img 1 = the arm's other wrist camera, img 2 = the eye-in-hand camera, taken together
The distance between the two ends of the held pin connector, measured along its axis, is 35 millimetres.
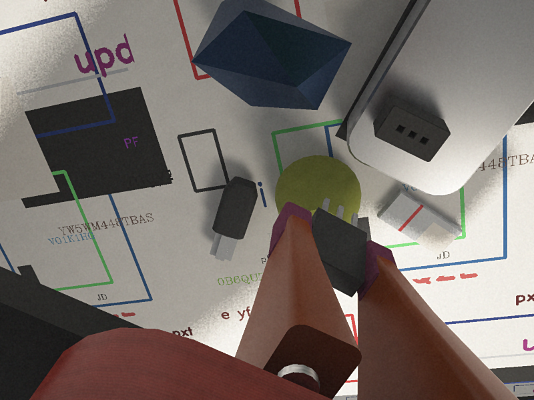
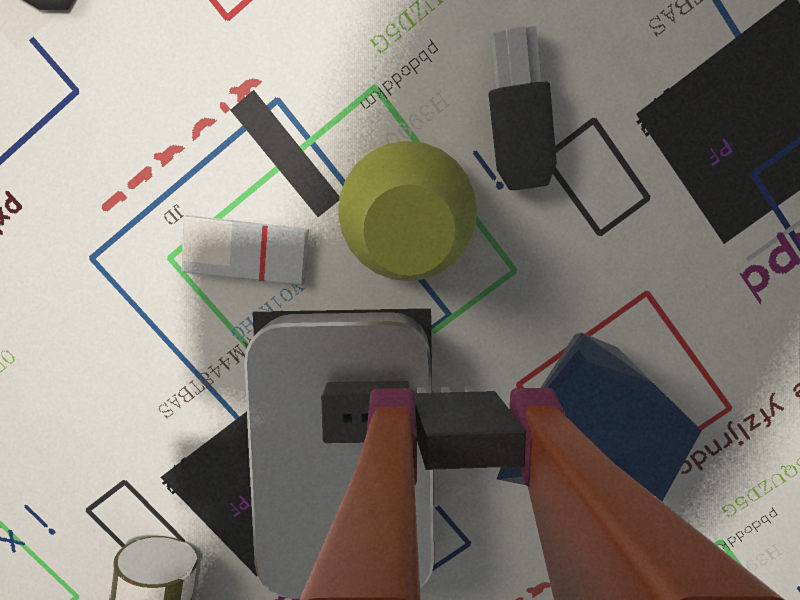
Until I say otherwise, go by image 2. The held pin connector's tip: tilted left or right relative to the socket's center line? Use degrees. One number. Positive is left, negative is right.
+5
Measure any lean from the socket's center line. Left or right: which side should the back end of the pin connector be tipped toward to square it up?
Left
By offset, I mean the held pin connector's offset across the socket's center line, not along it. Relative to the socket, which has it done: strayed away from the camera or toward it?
toward
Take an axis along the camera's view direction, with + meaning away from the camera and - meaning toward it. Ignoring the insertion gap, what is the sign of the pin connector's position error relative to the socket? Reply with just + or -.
-
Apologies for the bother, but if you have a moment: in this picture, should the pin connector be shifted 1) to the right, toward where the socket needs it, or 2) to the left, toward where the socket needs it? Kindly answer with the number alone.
2
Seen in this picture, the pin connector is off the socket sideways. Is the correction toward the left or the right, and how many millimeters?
Toward the left, 19 mm
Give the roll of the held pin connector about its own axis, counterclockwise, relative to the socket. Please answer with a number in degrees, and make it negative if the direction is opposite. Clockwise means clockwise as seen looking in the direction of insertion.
-1
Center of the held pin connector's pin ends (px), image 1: (340, 207)
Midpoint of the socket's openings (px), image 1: (412, 134)
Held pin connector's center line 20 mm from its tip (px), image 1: (335, 242)
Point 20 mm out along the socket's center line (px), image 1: (419, 158)
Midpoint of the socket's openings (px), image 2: (365, 418)
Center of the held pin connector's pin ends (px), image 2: (444, 390)
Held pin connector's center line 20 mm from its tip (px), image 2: (460, 420)
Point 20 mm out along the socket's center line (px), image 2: (361, 443)
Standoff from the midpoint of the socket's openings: 40 mm
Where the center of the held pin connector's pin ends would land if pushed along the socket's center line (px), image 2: (435, 349)
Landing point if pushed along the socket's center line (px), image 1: (342, 153)
